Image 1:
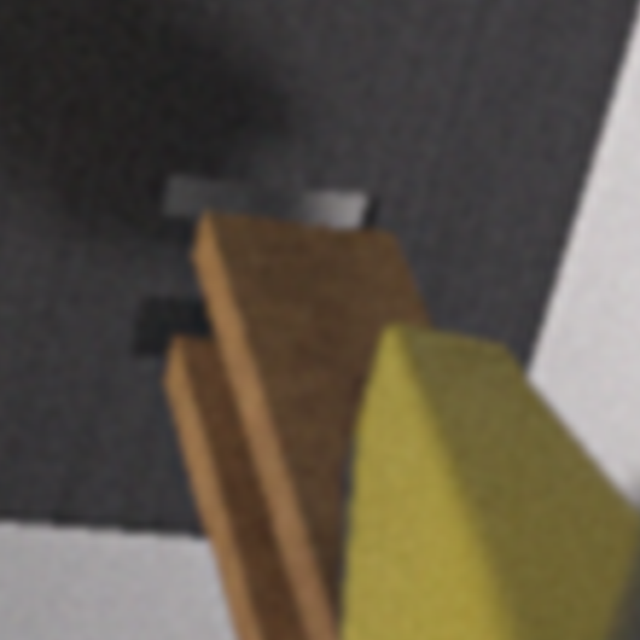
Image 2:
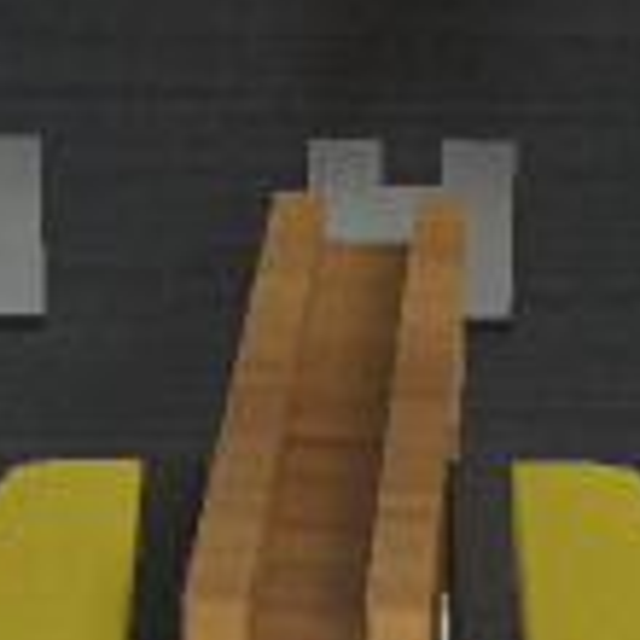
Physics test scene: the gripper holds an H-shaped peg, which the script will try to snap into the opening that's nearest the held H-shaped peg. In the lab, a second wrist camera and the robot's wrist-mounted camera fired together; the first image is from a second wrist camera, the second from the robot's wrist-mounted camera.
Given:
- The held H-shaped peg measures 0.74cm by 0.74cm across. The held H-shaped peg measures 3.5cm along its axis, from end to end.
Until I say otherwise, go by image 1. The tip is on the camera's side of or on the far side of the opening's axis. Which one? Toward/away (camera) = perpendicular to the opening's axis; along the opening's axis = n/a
camera's side

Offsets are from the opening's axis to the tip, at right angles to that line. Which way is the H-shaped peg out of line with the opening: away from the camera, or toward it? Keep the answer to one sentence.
It is out of line toward the camera.

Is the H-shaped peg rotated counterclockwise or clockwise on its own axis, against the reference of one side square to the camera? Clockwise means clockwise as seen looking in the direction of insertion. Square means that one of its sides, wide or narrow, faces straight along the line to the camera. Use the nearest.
clockwise

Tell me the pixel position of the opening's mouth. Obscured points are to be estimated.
(253, 277)

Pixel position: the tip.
(279, 304)

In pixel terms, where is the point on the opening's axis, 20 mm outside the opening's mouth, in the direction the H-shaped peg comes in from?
(339, 593)

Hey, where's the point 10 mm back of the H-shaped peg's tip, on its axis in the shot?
(325, 444)

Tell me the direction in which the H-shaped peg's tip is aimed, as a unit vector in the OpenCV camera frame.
[-0.18, -0.44, 0.88]

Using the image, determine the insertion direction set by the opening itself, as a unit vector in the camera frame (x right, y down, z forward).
[-0.17, -0.50, 0.85]

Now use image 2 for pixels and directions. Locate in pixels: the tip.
(369, 281)

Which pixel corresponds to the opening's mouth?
(410, 238)

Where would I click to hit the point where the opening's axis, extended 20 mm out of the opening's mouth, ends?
(421, 444)

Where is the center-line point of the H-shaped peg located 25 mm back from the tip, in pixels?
(327, 568)

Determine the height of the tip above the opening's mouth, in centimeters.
0.45 cm

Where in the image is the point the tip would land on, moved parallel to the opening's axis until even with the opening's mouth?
(368, 240)

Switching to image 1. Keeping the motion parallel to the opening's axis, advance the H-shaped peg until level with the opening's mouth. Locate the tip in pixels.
(261, 241)
